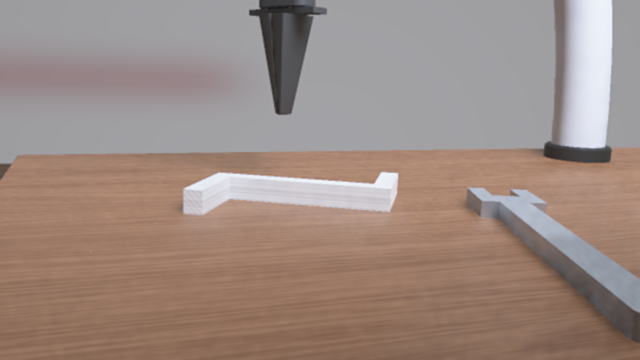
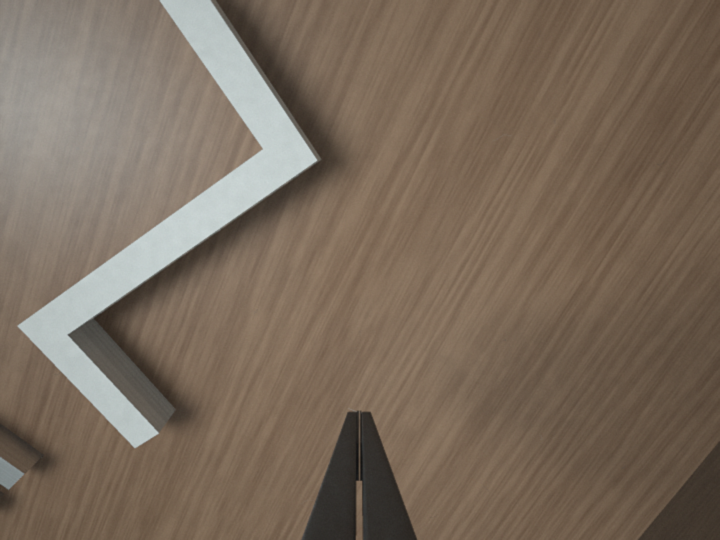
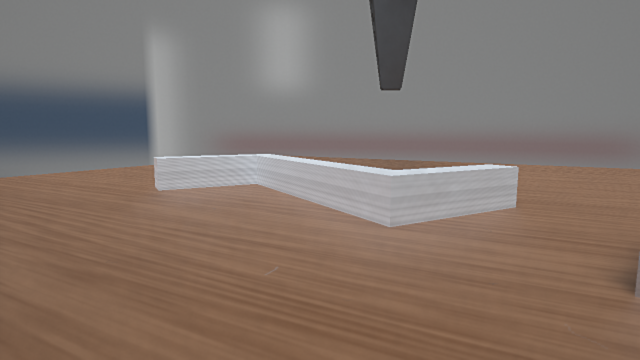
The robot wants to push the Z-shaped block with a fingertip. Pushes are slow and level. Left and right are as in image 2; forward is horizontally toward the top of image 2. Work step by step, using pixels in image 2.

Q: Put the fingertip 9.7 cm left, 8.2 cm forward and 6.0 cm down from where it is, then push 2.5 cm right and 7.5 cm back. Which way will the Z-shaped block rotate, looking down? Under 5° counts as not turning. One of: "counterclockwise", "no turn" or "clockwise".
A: Center of mass: (169, 242)
Path: (138, 181) to (211, 338)
Looking along the push, its line passes 0.2 cm right of the center of mass.
That leaves almost no lever to turn it.
Answer: no turn
